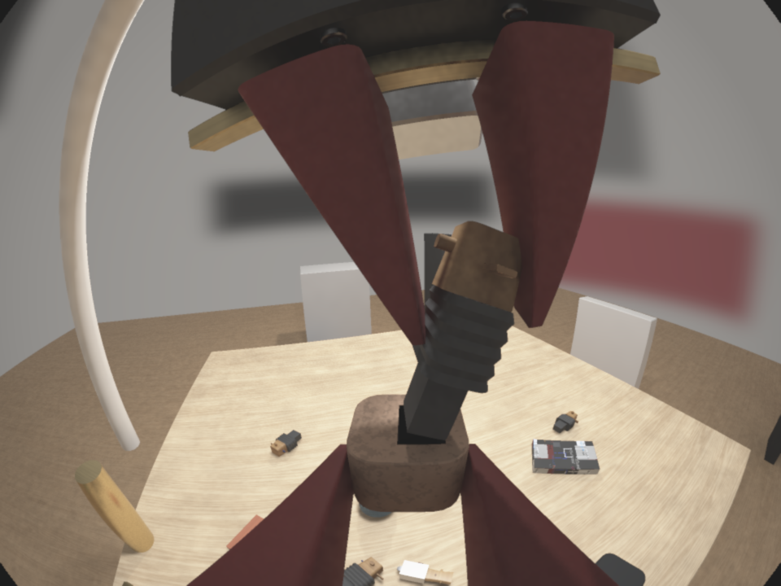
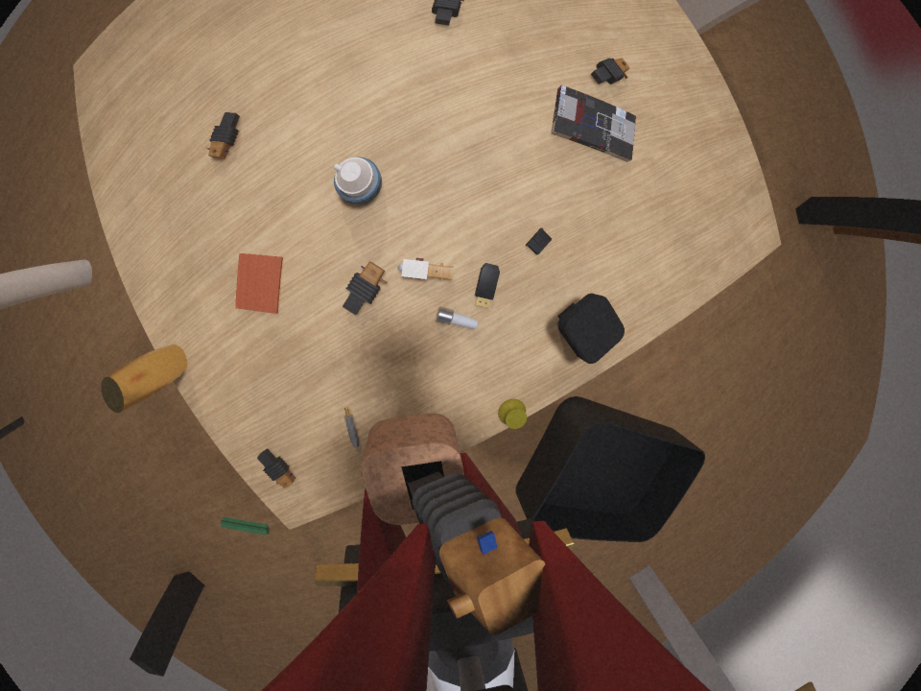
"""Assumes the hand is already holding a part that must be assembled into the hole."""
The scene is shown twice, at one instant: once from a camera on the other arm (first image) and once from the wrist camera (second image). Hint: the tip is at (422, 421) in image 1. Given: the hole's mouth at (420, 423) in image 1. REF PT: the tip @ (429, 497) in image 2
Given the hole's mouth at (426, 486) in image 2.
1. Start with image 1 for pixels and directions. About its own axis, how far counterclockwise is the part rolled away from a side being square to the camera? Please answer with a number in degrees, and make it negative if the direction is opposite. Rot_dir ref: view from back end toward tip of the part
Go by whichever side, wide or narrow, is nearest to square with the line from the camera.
18
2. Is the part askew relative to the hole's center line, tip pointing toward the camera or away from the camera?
Toward
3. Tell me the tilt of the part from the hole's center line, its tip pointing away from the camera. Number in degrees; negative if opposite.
-10
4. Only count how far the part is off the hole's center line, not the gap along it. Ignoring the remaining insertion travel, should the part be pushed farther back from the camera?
Yes.
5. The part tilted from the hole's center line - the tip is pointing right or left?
Left
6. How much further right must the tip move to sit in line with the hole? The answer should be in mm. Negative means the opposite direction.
-1
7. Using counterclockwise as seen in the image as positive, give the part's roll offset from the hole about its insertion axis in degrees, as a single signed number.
3
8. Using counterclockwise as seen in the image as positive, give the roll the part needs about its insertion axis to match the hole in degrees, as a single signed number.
-3
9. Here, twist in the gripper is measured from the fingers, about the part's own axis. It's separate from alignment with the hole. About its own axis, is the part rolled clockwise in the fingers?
No
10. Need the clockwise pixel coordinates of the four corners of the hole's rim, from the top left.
(399, 405), (439, 404), (446, 443), (397, 444)
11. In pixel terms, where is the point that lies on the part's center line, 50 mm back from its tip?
(486, 244)
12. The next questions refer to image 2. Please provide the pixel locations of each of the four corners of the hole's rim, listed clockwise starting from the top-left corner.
(401, 466), (441, 460), (449, 504), (412, 509)
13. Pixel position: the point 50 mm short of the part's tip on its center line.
(510, 593)
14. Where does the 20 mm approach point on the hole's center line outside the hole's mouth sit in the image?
(429, 528)
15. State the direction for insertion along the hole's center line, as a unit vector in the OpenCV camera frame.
[-0.12, -0.25, 0.96]
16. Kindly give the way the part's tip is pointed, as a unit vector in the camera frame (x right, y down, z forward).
[-0.41, -0.05, 0.91]
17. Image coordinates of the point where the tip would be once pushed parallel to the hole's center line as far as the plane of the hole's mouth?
(428, 492)
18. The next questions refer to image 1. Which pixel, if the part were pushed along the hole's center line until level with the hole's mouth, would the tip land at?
(422, 428)
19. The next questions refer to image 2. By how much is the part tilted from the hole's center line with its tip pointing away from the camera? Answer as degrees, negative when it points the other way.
11
